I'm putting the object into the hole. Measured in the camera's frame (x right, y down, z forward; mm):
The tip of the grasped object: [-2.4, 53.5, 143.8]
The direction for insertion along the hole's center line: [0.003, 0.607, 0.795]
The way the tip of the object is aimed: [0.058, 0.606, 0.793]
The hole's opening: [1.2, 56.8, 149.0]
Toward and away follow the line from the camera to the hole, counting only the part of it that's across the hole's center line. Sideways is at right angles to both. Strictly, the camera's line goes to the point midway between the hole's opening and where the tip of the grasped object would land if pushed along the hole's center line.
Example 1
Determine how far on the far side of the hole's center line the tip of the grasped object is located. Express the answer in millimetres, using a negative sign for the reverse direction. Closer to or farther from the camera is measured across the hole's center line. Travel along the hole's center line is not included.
0
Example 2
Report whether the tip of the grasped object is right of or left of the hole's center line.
left
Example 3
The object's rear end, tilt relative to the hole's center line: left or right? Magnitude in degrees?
left, 3°
